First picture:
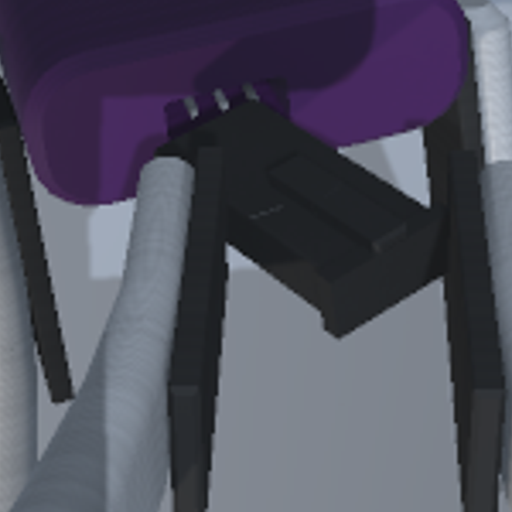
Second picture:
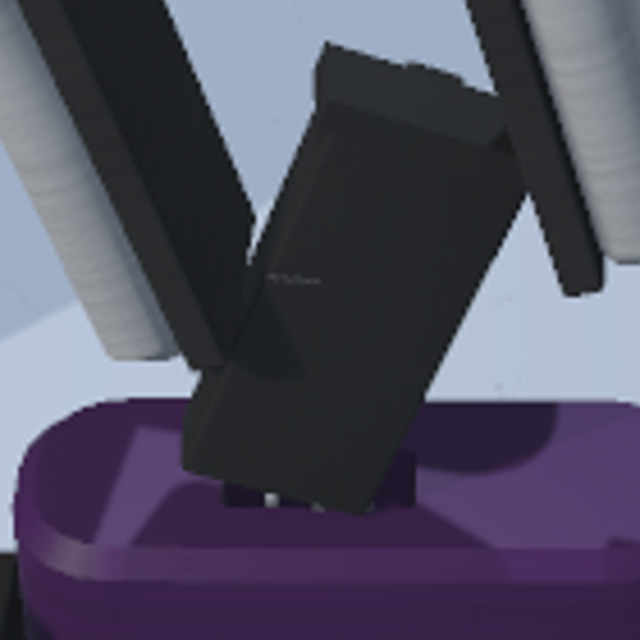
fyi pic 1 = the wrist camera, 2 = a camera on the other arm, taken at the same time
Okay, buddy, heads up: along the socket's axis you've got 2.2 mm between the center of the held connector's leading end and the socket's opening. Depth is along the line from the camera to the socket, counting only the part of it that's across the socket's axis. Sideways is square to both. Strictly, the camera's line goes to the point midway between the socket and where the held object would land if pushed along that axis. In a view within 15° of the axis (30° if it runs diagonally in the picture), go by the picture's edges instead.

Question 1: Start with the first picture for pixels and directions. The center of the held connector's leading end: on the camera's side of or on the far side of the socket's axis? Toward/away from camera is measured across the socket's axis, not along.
Far side
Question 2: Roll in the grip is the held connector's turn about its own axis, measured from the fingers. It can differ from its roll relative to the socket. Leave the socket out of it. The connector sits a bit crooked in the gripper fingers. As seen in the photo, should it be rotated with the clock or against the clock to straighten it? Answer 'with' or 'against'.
with
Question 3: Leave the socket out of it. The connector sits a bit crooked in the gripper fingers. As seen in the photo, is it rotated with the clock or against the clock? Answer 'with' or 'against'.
against
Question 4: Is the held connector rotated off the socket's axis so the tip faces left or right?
Left
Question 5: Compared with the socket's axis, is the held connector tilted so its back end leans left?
No
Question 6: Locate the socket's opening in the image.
[228, 114]
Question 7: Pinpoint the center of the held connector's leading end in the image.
[207, 145]
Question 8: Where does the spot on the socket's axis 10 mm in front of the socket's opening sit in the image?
[256, 167]
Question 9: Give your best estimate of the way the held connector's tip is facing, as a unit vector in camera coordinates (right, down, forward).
[-0.62, -0.32, 0.72]
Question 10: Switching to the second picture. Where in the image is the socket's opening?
[318, 478]
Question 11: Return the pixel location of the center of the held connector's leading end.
[272, 467]
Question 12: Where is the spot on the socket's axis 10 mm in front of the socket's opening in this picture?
[317, 352]
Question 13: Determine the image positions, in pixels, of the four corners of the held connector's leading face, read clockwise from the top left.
[181, 415], [361, 462], [364, 521], [178, 473]
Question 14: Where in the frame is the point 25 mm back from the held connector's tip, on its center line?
[422, 147]
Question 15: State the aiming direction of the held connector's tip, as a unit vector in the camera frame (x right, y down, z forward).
[-0.36, 0.74, 0.57]
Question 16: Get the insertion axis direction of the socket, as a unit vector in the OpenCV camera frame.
[-0.01, 0.79, 0.62]
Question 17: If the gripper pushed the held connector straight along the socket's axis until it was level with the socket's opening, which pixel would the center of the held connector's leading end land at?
[273, 494]
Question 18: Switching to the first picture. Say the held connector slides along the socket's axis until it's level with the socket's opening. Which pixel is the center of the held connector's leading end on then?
[202, 134]
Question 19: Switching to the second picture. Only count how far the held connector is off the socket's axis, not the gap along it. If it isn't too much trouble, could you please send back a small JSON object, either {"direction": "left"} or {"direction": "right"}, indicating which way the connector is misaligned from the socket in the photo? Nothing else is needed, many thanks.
{"direction": "left"}
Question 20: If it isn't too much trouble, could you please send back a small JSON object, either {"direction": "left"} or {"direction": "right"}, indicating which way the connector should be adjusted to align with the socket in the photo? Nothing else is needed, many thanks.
{"direction": "right"}
